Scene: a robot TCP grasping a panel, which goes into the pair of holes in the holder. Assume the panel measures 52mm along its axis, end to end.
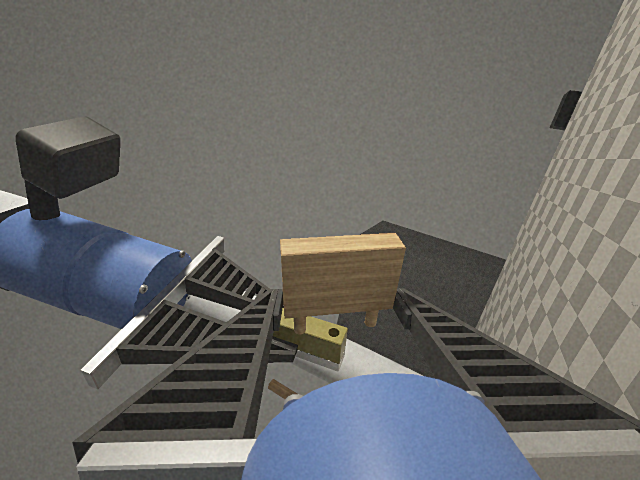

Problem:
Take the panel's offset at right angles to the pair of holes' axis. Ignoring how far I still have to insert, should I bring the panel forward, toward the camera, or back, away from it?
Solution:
I should bring it back.

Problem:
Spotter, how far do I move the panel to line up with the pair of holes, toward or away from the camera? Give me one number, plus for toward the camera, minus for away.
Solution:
-12 mm

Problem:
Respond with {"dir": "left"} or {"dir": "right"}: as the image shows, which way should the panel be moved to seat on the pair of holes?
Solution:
{"dir": "left"}

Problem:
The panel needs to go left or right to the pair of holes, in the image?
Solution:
Left

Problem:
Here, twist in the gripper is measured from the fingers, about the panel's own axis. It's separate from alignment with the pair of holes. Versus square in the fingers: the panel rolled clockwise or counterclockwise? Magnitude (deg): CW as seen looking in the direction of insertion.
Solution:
counterclockwise, 6°

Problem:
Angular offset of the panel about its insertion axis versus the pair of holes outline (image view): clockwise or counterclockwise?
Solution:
counterclockwise

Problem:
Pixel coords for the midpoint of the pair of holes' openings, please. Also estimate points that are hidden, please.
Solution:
(303, 322)

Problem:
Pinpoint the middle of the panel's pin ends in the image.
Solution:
(335, 326)

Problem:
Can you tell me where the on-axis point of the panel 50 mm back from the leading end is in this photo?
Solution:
(342, 246)

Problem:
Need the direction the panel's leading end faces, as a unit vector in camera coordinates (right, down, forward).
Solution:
[-0.03, 0.84, 0.54]

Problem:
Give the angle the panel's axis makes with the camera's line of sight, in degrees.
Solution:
42°

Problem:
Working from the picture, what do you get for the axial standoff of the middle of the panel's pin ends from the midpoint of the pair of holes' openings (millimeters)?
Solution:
11 mm

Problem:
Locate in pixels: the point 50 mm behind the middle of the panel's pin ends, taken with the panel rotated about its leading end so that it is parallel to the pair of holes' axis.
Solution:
(342, 246)

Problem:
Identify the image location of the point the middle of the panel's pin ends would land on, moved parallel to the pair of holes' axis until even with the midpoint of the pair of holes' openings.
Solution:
(334, 340)
